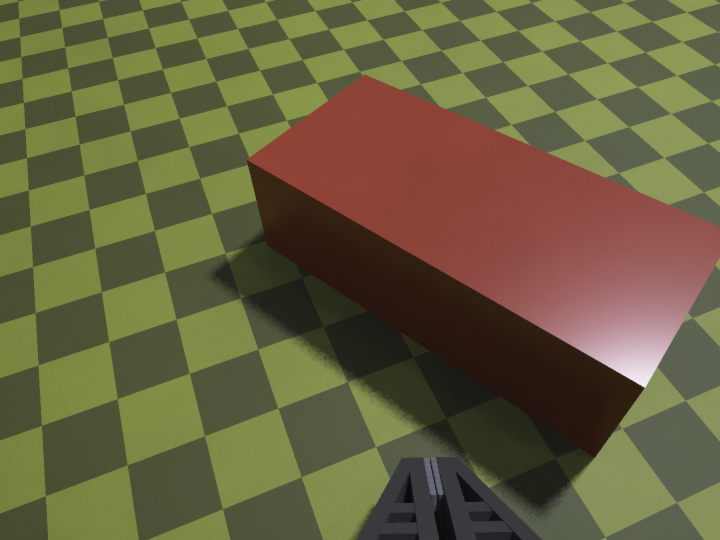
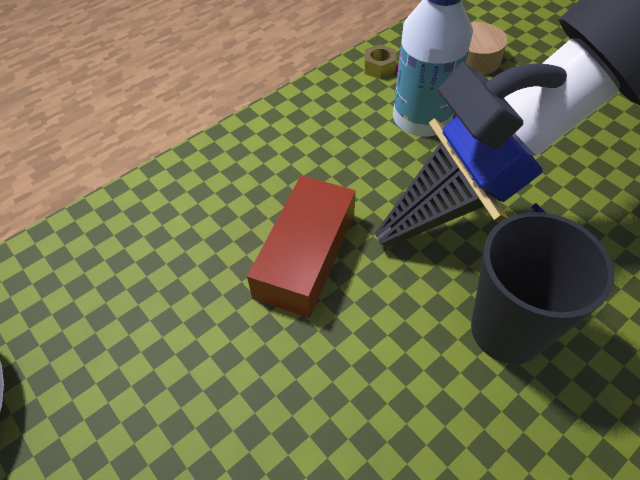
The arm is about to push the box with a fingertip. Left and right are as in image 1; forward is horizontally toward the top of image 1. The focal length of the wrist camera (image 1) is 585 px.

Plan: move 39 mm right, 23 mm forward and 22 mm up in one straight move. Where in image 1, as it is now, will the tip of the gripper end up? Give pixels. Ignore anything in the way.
(621, 323)

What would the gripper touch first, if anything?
The box
